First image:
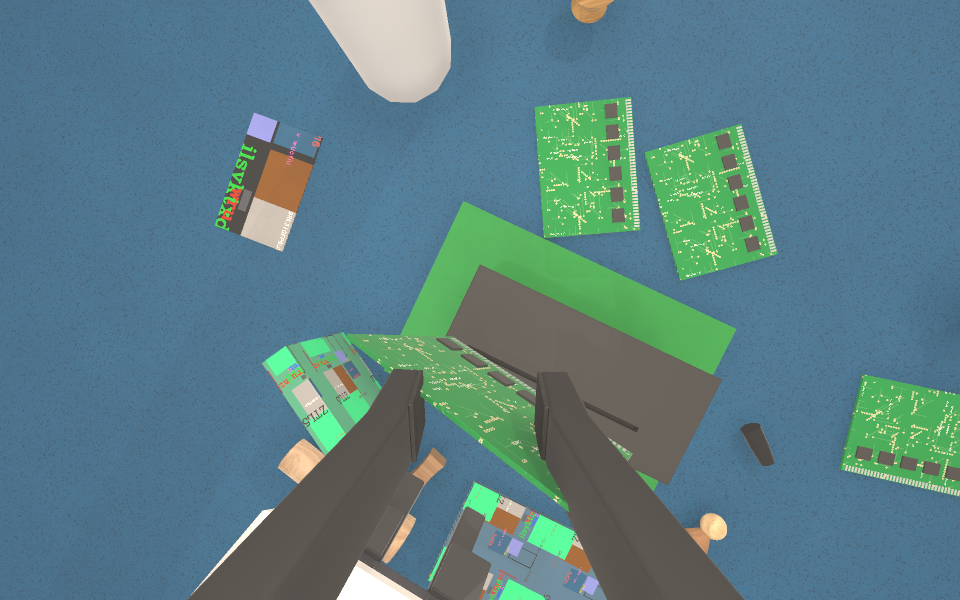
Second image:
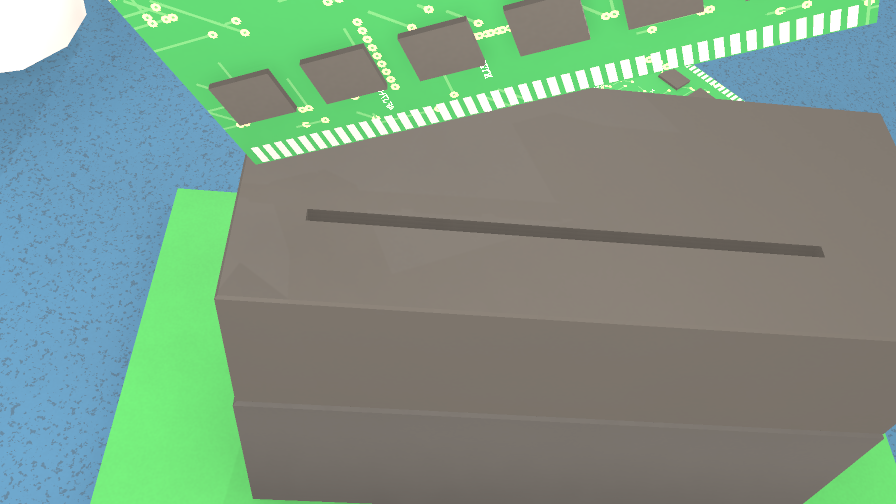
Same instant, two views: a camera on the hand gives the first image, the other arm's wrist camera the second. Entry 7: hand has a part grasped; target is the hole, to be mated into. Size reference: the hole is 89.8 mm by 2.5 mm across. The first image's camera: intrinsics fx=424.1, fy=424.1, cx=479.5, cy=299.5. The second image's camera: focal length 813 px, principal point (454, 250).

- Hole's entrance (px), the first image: (551, 388)
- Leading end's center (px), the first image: (531, 389)
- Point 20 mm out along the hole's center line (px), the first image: (556, 398)
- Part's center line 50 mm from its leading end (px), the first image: (468, 404)
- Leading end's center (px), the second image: (532, 98)
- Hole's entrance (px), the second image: (572, 233)
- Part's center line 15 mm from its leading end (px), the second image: (502, 20)
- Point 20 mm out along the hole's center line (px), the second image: (602, 151)
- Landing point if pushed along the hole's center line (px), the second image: (499, 227)
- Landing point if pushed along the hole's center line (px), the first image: (528, 375)
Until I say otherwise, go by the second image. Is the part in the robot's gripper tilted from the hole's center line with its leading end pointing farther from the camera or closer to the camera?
Farther
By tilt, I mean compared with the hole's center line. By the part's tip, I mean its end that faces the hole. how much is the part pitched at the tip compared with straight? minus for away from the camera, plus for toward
-13°
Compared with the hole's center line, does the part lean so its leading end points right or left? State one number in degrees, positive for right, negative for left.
23
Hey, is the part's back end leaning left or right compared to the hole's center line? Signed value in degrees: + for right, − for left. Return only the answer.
-23
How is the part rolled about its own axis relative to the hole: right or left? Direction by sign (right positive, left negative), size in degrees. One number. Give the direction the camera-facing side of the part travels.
-1
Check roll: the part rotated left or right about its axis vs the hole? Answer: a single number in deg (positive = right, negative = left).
-1
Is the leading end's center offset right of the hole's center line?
No
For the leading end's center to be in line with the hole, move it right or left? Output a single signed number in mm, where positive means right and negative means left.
12.1
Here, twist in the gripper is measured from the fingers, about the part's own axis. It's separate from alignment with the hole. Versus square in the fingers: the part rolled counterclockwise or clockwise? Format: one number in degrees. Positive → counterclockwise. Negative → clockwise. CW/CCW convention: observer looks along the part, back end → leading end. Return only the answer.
-28
